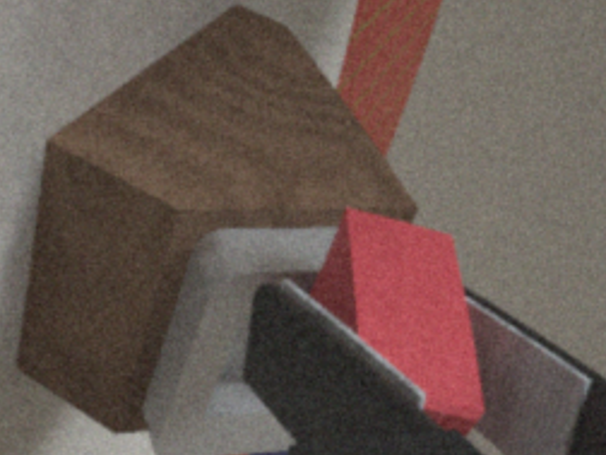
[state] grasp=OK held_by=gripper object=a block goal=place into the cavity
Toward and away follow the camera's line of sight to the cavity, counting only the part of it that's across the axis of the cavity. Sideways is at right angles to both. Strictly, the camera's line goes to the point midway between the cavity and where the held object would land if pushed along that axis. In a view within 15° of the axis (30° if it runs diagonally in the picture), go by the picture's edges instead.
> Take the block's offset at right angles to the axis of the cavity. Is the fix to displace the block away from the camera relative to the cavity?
Yes

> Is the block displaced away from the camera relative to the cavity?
No

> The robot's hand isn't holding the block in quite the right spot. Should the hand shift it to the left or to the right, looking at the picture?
It should shift it to the left.

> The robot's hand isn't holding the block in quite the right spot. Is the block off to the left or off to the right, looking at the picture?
It's off to the right.

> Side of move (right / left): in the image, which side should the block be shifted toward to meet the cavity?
Left

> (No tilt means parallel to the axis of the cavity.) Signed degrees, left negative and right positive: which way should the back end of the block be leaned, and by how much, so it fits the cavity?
+17°
